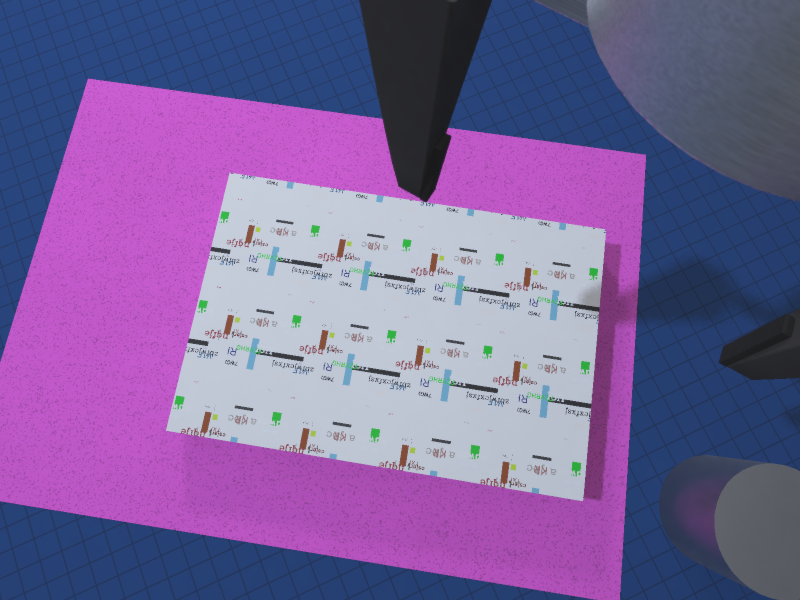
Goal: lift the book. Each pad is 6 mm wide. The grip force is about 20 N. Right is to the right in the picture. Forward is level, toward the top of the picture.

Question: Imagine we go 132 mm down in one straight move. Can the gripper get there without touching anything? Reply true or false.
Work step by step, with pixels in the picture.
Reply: Path of the gripper's tip: [570, 273] to [493, 337]
Height above the table: 146 mm to 14 mm
After 123 mm, a finger hits the book at [419, 286].
Answer: false
